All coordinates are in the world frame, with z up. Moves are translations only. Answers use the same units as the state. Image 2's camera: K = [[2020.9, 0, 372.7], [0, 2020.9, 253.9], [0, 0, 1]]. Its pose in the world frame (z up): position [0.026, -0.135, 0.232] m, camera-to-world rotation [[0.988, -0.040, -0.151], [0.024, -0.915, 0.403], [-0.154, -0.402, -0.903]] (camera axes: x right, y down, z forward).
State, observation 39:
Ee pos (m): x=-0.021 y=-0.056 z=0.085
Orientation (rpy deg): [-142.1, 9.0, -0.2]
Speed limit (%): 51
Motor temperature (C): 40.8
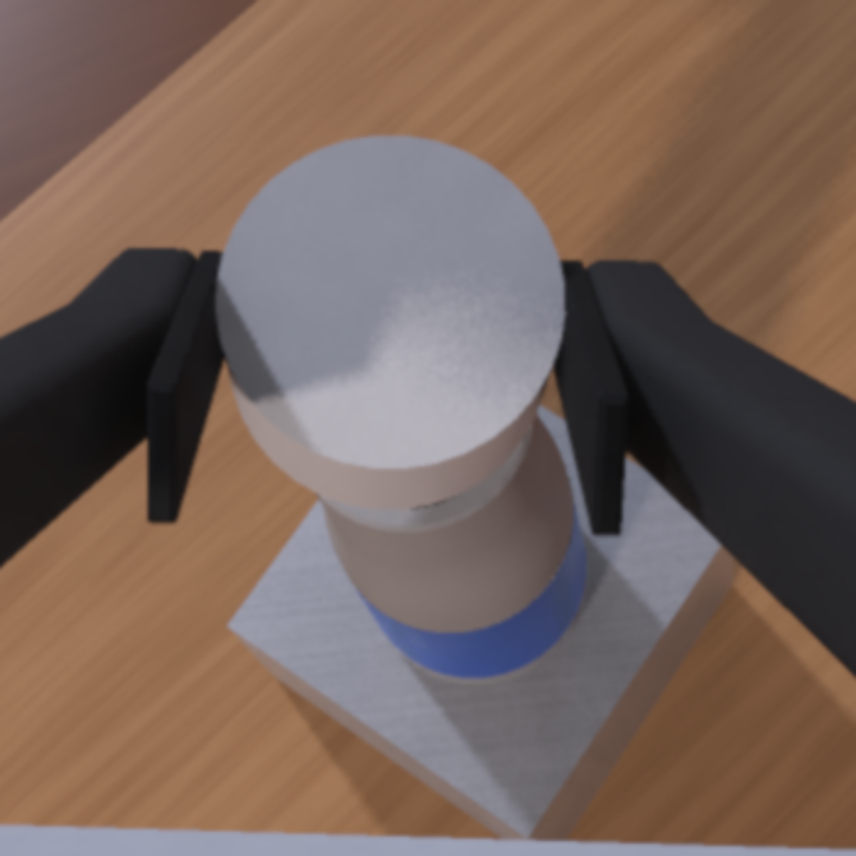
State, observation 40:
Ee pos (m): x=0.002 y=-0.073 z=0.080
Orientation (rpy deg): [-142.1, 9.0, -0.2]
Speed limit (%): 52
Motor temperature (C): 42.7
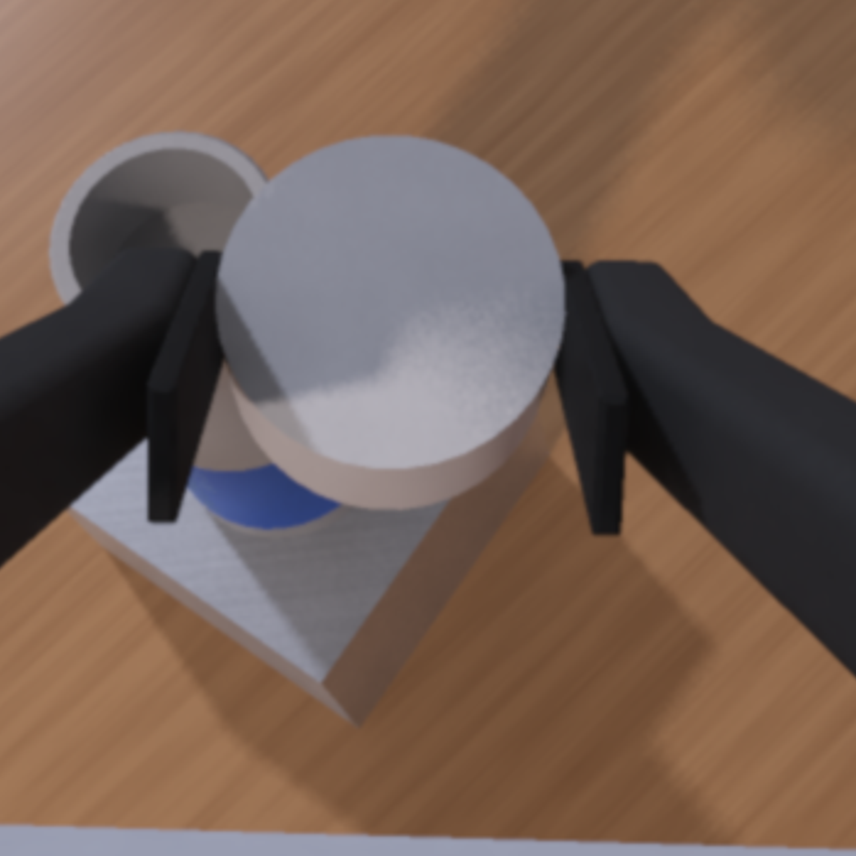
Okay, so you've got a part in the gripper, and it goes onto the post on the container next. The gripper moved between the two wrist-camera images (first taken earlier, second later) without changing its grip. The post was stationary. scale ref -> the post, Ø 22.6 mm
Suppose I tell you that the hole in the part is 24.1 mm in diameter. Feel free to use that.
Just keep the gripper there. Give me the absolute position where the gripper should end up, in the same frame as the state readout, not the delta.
x=0.002 y=-0.073 z=0.080
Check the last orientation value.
[-142.1, 9.0, -0.2]
